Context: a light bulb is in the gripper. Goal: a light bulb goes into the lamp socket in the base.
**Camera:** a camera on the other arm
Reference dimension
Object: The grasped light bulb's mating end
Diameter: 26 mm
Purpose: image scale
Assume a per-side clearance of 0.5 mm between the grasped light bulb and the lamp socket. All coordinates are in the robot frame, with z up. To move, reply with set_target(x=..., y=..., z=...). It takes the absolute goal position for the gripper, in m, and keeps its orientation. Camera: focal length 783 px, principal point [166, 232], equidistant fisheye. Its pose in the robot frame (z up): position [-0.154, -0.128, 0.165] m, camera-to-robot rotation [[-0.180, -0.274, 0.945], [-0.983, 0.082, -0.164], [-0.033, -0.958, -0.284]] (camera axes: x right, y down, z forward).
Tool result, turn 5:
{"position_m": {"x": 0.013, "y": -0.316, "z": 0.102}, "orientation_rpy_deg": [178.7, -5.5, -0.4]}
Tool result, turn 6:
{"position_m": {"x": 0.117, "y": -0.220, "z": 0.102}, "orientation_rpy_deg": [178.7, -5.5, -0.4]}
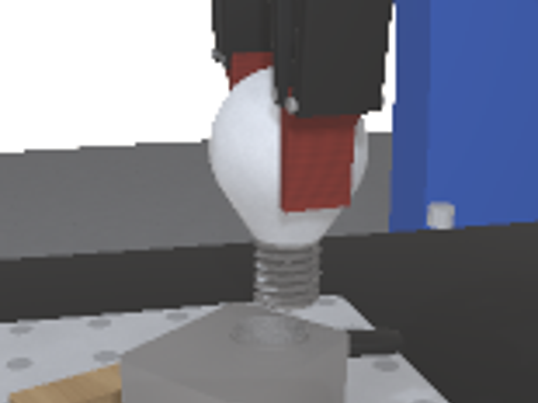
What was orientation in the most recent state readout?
[178.7, -5.5, -0.4]

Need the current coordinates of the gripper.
{"x": 0.117, "y": -0.220, "z": 0.102}
